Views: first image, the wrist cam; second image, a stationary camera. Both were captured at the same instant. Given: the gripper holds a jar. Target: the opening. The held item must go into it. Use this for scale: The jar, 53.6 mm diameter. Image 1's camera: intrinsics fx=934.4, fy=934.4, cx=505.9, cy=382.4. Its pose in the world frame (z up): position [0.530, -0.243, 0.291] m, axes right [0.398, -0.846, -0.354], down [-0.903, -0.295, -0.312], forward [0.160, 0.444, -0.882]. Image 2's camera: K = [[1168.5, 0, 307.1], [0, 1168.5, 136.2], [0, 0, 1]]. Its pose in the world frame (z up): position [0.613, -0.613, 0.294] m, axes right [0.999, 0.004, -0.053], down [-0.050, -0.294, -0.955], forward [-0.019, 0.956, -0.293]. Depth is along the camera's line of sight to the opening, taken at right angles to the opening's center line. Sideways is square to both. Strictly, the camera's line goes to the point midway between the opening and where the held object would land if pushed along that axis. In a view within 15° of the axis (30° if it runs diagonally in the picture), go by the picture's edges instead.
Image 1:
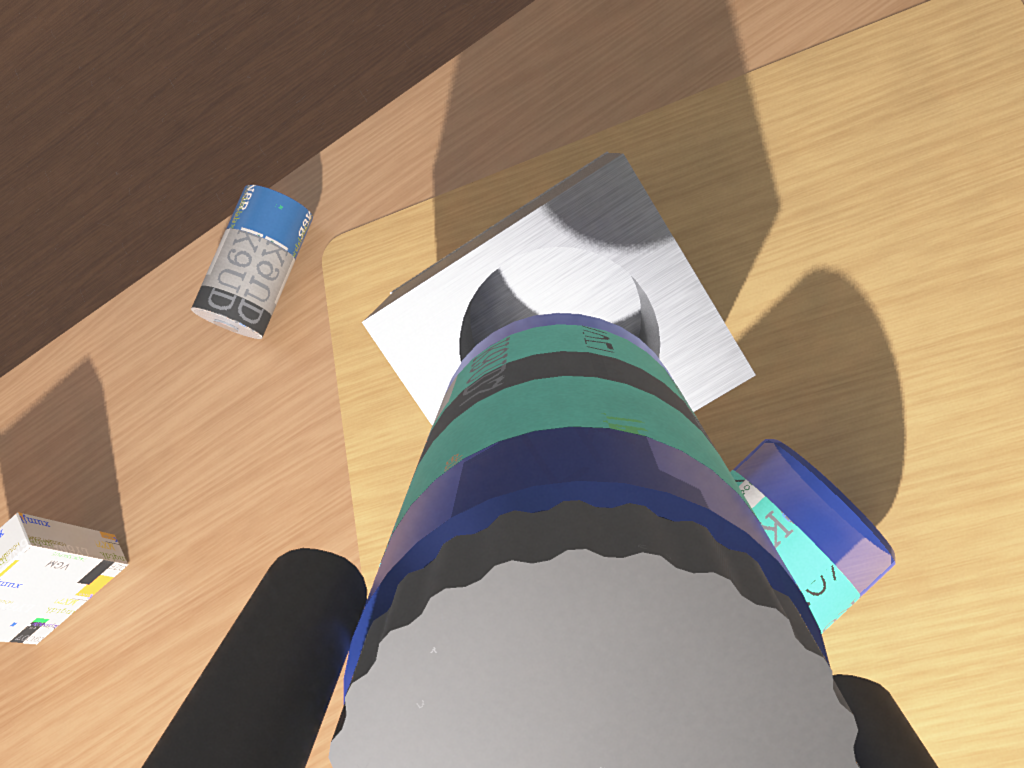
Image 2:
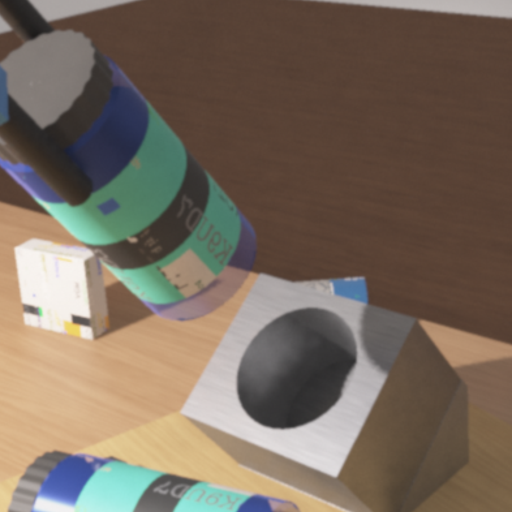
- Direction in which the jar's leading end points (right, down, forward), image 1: [0.03, -0.24, 0.97]
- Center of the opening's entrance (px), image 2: (295, 366)

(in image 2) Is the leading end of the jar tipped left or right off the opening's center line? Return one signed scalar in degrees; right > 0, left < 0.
0
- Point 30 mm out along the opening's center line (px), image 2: (266, 335)
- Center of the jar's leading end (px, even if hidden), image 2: (201, 266)
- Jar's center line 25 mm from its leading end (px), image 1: (563, 469)
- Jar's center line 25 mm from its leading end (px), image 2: (170, 233)
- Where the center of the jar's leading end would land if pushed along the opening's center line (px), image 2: (293, 364)
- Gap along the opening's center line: 87.7 mm
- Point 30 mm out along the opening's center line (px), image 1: (561, 369)
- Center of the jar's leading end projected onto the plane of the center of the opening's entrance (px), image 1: (553, 349)
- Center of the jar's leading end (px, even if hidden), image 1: (560, 431)
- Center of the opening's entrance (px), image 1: (559, 348)

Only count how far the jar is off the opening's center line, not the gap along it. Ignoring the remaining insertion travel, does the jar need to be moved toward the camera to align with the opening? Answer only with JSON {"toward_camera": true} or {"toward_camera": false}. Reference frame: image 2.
{"toward_camera": true}

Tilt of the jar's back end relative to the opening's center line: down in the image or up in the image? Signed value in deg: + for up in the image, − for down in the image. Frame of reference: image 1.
0

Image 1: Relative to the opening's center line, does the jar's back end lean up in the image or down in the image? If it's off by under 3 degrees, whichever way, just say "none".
none
